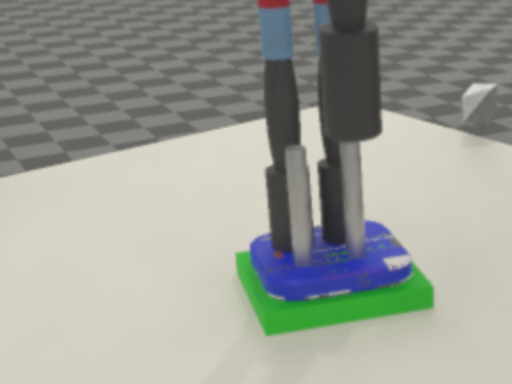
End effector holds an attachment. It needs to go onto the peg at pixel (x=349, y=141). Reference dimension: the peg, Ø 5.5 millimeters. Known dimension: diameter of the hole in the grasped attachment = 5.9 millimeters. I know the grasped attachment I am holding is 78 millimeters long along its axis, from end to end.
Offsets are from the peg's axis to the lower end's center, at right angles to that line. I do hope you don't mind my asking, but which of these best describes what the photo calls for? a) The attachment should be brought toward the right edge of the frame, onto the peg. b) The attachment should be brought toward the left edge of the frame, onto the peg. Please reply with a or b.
b
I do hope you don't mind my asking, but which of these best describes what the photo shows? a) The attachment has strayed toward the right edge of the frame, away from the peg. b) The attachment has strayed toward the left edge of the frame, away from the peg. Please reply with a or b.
a
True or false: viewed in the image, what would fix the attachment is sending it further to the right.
False
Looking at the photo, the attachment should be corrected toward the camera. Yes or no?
No
